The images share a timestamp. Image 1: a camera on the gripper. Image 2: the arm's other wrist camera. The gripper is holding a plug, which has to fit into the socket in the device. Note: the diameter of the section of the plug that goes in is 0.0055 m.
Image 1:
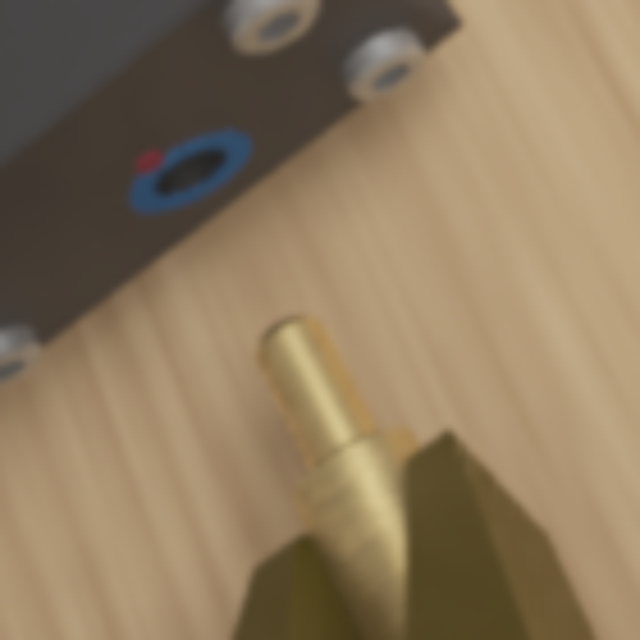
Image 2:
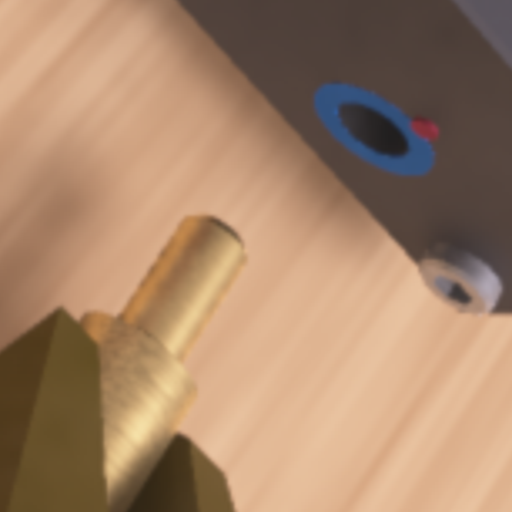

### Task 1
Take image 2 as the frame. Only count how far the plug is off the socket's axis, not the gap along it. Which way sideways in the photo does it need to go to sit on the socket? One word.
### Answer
right
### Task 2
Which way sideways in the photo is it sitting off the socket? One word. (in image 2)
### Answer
left
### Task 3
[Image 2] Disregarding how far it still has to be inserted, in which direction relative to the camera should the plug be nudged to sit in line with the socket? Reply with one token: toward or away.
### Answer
toward
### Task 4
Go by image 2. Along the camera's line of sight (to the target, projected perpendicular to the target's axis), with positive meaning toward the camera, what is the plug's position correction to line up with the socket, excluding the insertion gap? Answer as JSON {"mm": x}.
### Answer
{"mm": 5}
